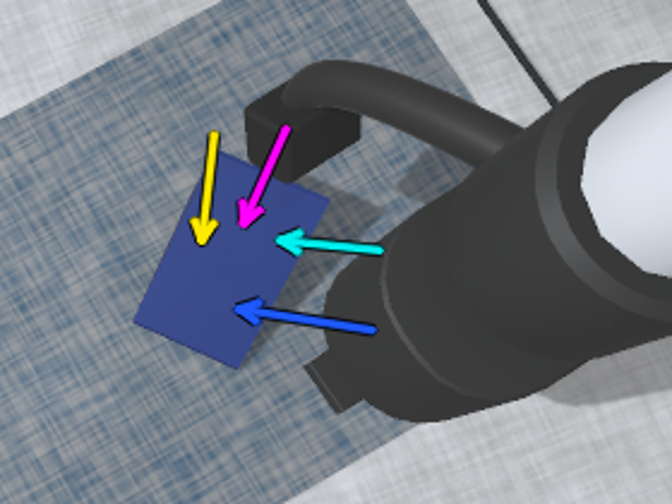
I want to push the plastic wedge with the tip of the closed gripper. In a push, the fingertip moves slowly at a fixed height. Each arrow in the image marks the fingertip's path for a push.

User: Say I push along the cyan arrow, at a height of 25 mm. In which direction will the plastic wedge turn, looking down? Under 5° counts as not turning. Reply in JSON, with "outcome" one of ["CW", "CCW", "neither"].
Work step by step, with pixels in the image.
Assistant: The push goes from [380, 250] to [280, 240].
In the image, it goes mostly left.
The center of mass is at [232, 247]. Projected to the push's height, it's at [240, 238].
The push's line passes through the center of mass.
Pushing left, through the center of mass, slides it with almost no turn.
Answer: {"outcome": "neither"}
